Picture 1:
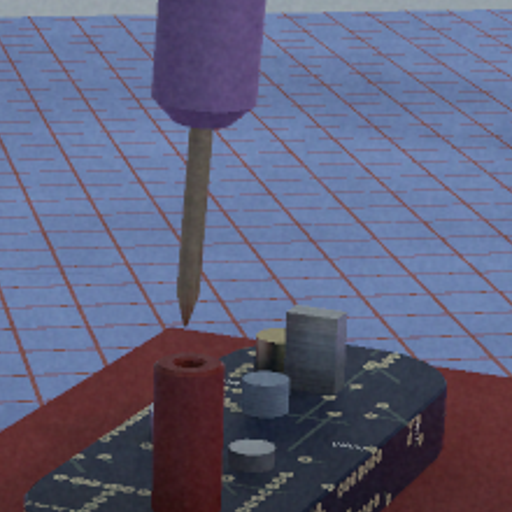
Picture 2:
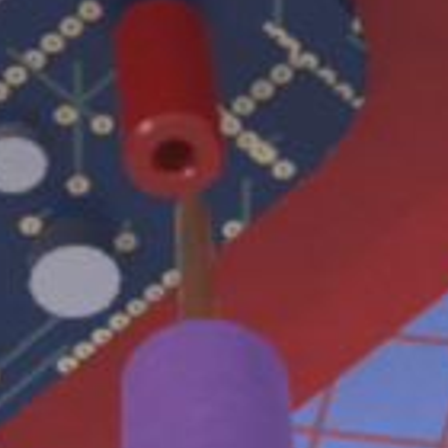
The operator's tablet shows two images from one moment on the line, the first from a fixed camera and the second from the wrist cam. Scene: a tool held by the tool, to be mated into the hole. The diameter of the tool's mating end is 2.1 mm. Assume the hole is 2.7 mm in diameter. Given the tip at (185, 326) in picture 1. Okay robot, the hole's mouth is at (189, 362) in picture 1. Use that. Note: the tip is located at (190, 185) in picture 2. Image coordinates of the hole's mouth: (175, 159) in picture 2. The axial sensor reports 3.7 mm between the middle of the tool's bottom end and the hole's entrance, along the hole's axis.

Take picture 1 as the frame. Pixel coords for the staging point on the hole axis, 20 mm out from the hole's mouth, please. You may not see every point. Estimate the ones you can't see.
(194, 147)
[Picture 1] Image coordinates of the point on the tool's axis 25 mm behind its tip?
(207, 54)
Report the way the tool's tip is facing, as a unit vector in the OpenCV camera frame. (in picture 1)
[-0.07, 0.91, 0.42]
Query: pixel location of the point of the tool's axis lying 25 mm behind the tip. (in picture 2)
(207, 431)
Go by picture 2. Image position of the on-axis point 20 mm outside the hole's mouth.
(199, 359)
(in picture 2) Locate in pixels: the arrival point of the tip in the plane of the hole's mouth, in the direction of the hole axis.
(186, 151)
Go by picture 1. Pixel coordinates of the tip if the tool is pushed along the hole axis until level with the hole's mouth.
(184, 364)
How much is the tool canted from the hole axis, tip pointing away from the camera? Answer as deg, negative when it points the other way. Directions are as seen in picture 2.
4
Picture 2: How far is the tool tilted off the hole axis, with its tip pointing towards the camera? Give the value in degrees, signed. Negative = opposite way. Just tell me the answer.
-4
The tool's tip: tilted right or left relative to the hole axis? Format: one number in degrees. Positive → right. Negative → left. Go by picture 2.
2
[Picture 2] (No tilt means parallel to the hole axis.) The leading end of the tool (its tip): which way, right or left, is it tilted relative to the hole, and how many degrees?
Right, 2°
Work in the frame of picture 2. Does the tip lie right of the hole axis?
Yes
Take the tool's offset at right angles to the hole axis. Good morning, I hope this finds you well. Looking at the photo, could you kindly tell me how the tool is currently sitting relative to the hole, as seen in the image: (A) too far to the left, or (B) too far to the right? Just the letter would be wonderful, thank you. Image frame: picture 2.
B
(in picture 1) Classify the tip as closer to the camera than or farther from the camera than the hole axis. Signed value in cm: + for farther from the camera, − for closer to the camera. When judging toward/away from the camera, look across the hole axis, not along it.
-0.08
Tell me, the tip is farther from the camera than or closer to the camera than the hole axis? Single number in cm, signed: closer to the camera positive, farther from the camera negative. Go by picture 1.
0.08
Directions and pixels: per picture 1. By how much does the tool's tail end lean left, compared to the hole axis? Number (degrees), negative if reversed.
-3
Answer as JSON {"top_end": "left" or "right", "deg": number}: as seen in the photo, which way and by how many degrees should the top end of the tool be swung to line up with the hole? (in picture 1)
{"top_end": "left", "deg": 3}
